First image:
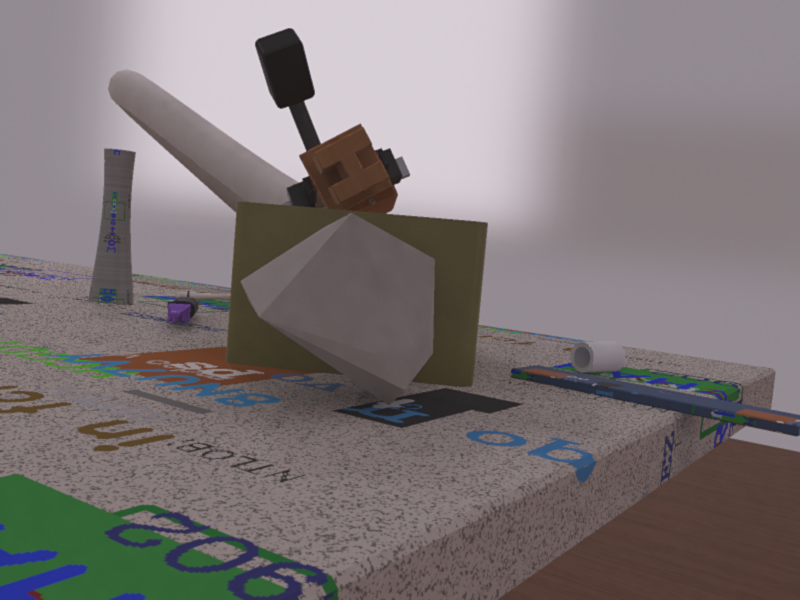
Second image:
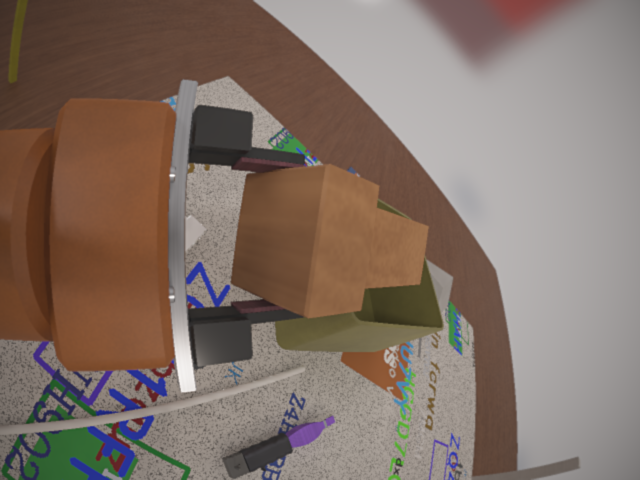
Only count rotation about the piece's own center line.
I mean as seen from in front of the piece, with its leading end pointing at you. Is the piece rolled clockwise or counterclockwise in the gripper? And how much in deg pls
6° counterclockwise

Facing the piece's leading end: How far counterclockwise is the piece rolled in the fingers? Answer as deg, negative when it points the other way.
6

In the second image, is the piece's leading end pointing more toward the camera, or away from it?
away

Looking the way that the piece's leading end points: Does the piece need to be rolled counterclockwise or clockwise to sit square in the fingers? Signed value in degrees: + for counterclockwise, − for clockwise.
6

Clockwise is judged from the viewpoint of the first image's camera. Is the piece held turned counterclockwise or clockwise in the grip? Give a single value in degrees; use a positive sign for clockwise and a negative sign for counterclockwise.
-6
